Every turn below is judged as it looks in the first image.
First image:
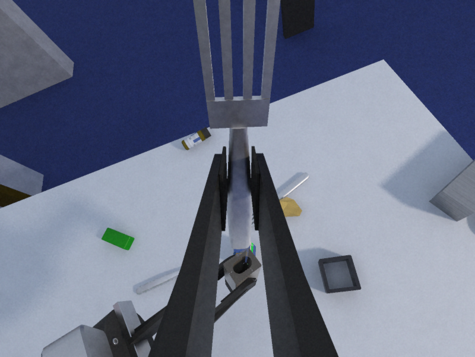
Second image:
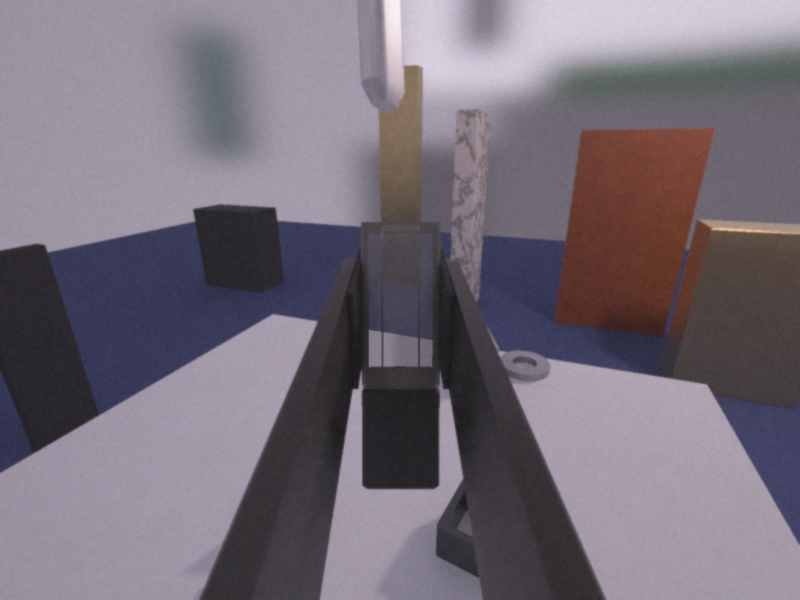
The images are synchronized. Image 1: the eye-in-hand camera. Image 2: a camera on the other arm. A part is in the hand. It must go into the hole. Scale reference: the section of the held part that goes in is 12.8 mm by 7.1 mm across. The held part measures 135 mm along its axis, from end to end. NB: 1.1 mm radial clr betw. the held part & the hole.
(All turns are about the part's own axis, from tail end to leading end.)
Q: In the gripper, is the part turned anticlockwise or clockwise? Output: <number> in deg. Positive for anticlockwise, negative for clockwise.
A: 2
